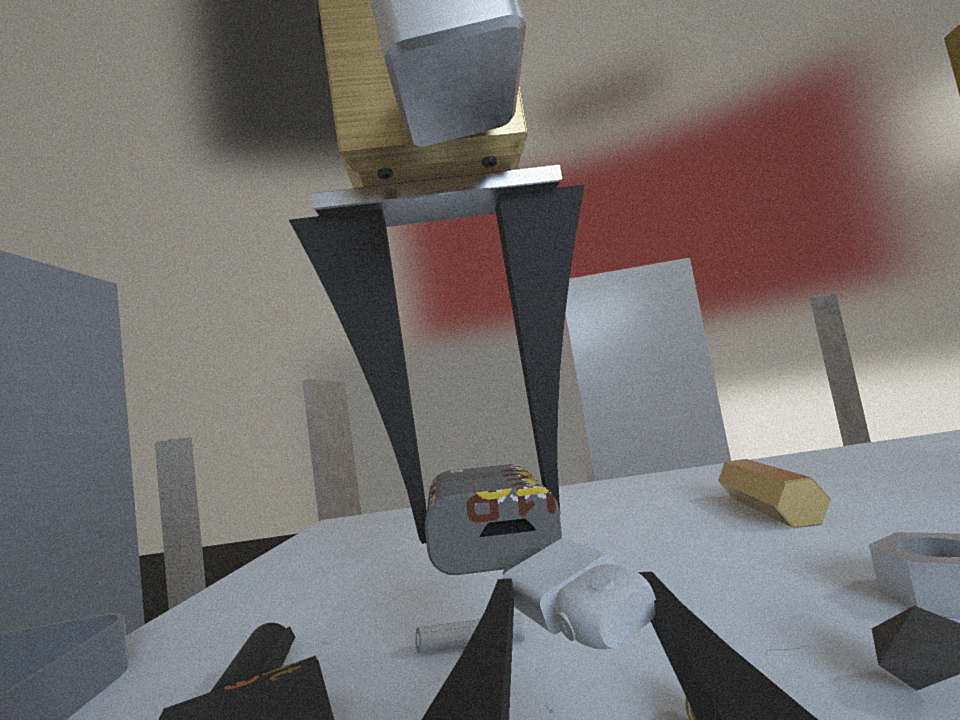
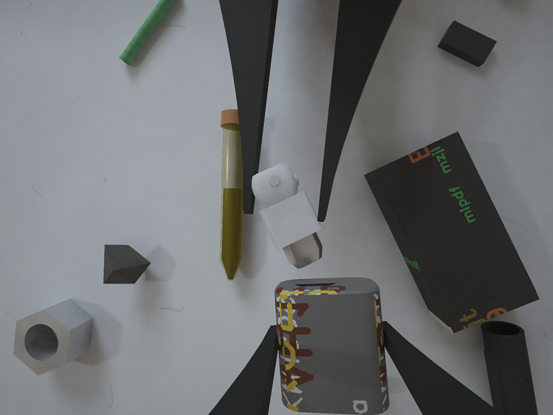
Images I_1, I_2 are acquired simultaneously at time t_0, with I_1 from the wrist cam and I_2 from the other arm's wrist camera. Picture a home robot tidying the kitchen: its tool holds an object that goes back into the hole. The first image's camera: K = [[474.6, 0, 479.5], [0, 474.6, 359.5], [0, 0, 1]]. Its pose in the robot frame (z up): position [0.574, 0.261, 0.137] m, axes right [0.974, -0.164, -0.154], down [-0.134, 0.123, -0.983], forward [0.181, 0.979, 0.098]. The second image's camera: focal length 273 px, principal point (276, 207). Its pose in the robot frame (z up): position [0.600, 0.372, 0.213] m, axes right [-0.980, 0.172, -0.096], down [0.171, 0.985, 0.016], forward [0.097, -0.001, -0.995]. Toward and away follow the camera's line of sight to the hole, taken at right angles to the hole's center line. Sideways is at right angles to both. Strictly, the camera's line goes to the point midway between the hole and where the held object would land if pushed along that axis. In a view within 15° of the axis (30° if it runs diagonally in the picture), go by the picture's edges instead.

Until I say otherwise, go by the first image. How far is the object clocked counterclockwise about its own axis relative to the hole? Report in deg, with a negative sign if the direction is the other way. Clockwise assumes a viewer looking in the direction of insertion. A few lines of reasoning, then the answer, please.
Across its leading end, its midline runs from (501, 569) to (534, 550)
Matched to the hole, that would run from (500, 564) to (536, 555)
So it's rolled about 15° counterclockwise
=> 15

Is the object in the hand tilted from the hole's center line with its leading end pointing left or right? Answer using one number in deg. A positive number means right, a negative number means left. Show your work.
Leading end at (518, 559)
30 mm back along its center line: (583, 592)
If it were straight, that would be at (540, 608)
The difference has a component of 46.5 px right
At about 4.47 px/mm, that's 46.5 / 4.47 = 10.4 mm
Its back end leans asin(10.4 / 30) = 20° that way, so its leading end points left
=> -20

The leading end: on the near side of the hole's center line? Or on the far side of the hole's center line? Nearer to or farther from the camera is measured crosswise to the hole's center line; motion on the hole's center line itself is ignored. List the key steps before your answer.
The first image: leading end at (518, 559), hole at (507, 527)
The second image: leading end at (310, 263), hole at (315, 284)
Let g be the gap along the axis, d the offset away from the first image's camera, and s the offset to the right in the first image
s ≈ -0.9 mm
In the first image it looks 9.2 mm out along the axis: 0.3 g + 0.95 d + 0.01 s = 9.2
In the second image it looks 9.2 mm out along the axis: 0.97 g + 0.23 d - 0.07 s = 9.2
Solving: g = 7.7 mm, d = 7.3 mm
=> Far side
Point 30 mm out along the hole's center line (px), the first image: (524, 564)
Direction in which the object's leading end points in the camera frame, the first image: [-0.42, 0.13, 0.90]
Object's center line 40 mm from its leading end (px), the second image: (272, 180)
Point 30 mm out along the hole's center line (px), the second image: (309, 211)
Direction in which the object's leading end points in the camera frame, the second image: [0.42, 0.91, -0.05]
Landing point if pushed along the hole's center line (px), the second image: (311, 280)
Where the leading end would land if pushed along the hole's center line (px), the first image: (514, 550)
